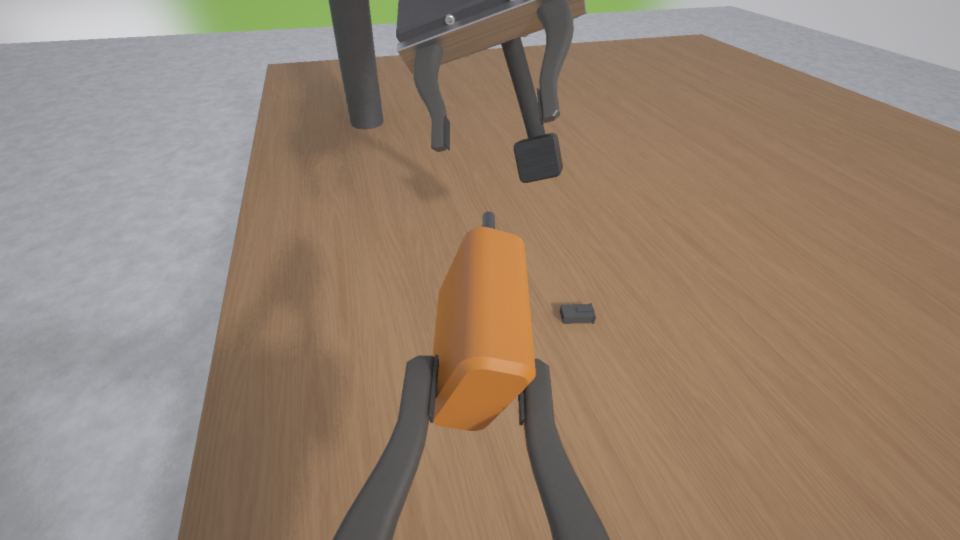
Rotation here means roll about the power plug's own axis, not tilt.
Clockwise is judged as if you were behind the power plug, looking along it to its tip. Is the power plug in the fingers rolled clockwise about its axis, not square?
Yes
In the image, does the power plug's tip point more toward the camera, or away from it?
Away
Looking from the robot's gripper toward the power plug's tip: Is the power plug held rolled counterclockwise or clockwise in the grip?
Clockwise
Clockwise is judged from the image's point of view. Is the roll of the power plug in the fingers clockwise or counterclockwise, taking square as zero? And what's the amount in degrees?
Clockwise, 19°
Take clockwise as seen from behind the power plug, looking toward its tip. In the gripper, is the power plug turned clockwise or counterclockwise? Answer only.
Clockwise
